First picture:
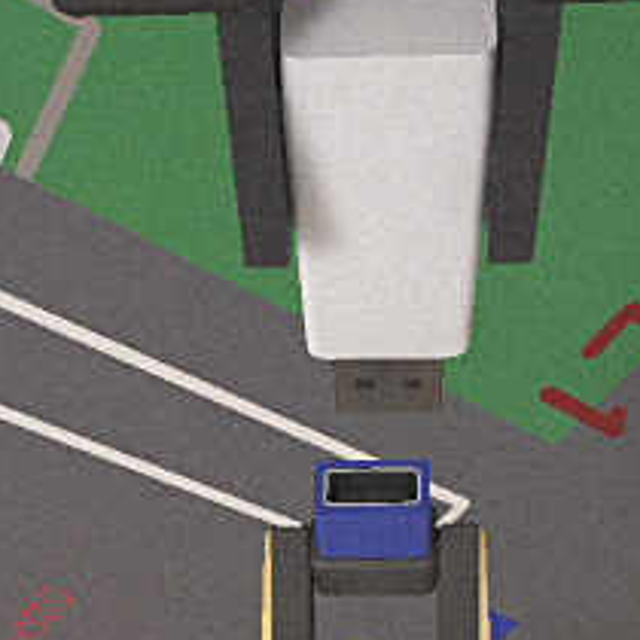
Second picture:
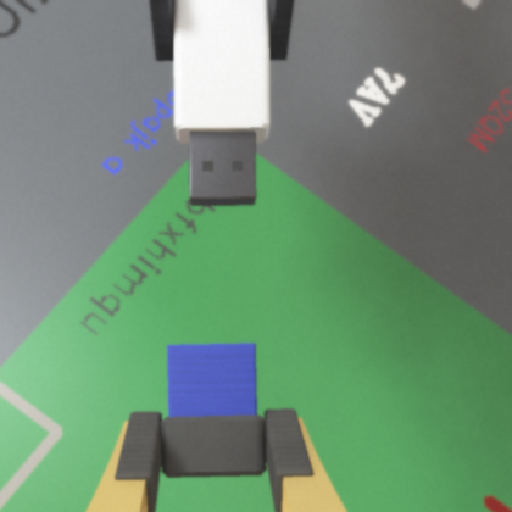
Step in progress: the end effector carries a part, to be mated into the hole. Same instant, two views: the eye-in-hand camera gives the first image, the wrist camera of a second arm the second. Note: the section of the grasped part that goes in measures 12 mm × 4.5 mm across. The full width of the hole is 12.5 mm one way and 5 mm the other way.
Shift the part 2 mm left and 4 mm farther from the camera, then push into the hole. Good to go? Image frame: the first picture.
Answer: Yes. It's already straight, so go ahead.
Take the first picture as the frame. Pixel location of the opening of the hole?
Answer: (371, 486)
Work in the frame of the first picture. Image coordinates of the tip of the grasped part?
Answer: (388, 396)
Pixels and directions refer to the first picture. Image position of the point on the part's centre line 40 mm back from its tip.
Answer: (387, 111)
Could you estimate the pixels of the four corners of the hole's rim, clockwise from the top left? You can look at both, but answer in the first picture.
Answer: (327, 472), (416, 470), (417, 502), (326, 503)
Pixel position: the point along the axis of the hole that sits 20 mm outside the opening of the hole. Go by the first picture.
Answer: (367, 401)
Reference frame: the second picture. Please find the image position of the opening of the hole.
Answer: (211, 347)
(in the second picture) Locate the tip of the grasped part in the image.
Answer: (222, 202)
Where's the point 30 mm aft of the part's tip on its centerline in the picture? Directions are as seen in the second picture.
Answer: (221, 35)
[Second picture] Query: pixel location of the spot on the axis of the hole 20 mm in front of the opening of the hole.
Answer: (209, 240)
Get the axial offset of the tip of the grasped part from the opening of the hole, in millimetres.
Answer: 26 mm
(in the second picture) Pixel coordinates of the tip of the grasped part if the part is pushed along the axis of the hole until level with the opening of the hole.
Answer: (225, 344)
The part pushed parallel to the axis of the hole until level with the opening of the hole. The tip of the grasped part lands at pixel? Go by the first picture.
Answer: (390, 508)
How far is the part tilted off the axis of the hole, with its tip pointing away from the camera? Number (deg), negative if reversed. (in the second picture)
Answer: 1
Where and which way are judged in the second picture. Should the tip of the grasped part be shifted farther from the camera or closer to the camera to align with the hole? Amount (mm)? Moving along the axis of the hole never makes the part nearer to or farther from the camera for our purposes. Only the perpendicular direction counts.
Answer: Farther, 4 mm
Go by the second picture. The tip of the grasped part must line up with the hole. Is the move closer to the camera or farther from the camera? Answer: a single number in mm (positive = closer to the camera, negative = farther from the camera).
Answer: -4
